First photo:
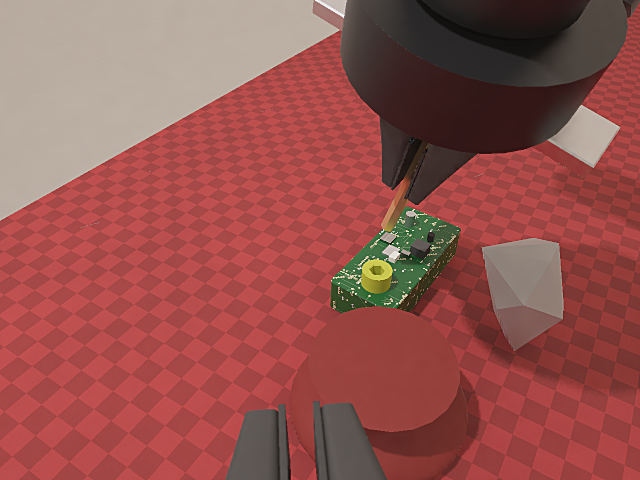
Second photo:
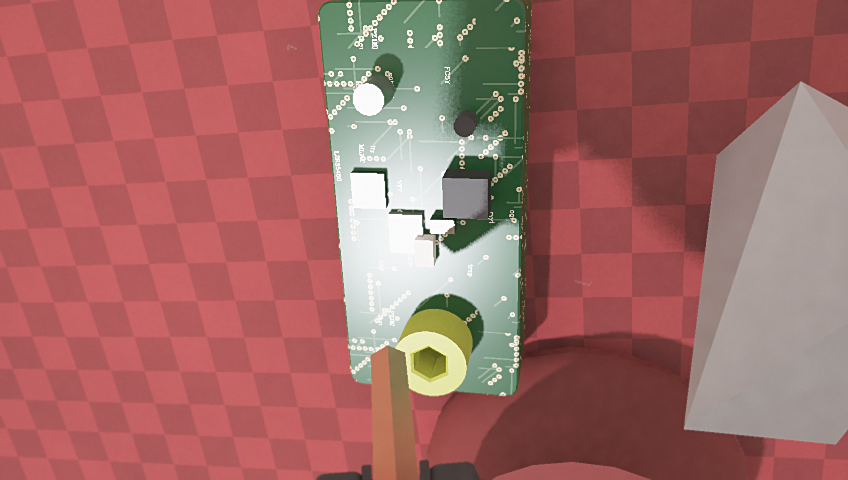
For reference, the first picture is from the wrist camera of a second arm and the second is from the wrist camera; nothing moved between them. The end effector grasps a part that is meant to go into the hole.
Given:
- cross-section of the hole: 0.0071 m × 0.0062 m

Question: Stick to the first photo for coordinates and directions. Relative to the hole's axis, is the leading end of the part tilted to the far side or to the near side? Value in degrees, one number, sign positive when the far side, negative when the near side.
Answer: 7

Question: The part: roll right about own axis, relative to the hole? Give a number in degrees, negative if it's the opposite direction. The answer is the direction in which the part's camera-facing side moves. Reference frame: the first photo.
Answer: 0

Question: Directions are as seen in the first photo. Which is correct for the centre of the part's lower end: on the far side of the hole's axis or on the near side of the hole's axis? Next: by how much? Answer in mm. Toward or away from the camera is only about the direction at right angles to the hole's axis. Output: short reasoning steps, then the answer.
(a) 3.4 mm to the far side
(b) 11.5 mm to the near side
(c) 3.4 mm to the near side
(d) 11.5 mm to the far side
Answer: The first photo: leading end at (387, 227), hole at (377, 269)
The second photo: leading end at (388, 360), hole at (429, 364)
Let g be the gap along the axis, d the offset away from the first photo's camera, and s the offset to the right in the first photo
s ≈ 2.1 mm
In the first photo it looks 19.9 mm out along the axis: 0.73 g + 0.68 d = 19.9
In the second photo it looks 1.6 mm out along the axis: 0.58 g - 0.59 d - 0.57 s = 1.6
Solving: g = 16.5 mm, d = 11.5 mm
Answer: d

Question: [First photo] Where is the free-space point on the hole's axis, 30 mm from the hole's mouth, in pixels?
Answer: (383, 218)

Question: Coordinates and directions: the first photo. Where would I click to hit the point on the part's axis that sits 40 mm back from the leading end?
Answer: (419, 163)

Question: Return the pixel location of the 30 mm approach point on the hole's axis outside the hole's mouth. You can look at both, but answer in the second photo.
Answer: (391, 475)

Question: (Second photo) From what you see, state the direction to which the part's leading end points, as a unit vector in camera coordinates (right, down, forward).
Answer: [-0.08, -0.39, 0.92]

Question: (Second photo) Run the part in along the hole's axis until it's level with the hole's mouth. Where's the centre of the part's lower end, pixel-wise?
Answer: (410, 310)

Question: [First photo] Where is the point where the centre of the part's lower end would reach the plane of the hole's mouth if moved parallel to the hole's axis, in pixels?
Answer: (383, 254)

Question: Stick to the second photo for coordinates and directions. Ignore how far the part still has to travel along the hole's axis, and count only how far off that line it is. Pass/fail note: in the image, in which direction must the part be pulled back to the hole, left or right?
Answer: Right
